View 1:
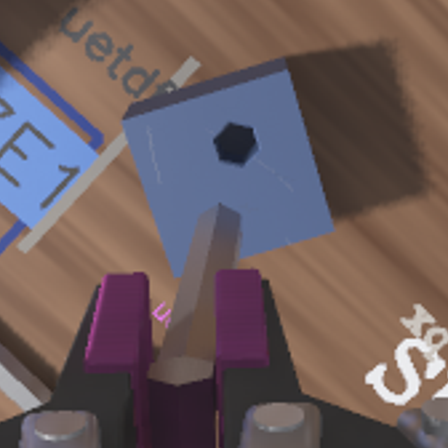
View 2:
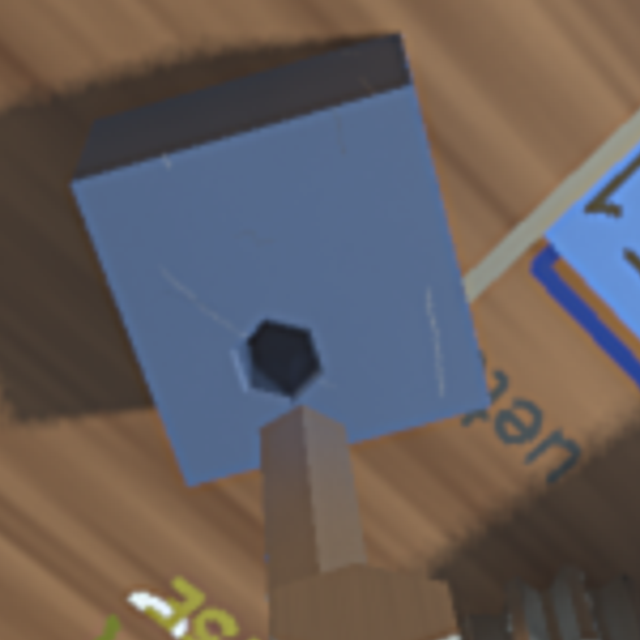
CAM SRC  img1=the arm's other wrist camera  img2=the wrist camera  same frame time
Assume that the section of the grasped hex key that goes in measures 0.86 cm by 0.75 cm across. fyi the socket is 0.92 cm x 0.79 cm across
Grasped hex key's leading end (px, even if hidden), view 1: (220, 225)
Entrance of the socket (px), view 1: (237, 144)
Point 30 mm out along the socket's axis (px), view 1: (236, 176)
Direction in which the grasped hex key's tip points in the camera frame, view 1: [0.03, -0.35, 0.94]
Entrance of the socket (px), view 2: (277, 361)
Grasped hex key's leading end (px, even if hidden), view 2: (302, 447)
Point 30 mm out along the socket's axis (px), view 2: (272, 488)
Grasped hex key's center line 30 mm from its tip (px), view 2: (320, 619)
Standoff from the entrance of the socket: 36.8 mm
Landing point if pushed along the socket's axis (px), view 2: (302, 295)
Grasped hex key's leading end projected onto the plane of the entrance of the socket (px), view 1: (223, 180)
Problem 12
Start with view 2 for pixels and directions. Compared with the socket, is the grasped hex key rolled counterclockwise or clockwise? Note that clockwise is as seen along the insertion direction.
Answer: Clockwise
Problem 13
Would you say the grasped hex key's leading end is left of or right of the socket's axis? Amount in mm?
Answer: Right, 2.6 mm
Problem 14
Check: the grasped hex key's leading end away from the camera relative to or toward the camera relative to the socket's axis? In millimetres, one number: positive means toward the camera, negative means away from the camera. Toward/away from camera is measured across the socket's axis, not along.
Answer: 7.5
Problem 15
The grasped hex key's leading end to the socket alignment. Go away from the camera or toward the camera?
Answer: Away
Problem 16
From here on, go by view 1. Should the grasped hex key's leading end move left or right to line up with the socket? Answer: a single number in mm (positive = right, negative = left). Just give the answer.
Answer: 2.8
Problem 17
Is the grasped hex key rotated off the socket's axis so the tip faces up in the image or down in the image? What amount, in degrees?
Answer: Up, 1.4°
